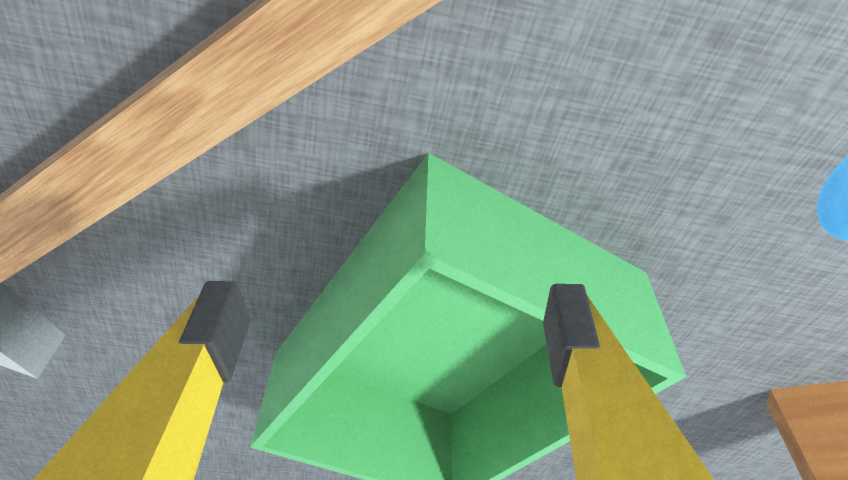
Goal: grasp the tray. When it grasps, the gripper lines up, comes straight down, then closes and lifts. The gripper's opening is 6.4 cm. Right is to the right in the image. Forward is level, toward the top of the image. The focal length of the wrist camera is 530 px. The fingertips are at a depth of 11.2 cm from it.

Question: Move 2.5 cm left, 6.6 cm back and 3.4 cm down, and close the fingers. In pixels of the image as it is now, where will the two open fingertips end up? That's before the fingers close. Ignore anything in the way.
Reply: [244, 350] and [428, 352]

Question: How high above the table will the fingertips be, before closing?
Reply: 4.1 cm

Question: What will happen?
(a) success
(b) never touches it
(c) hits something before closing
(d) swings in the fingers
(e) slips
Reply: a
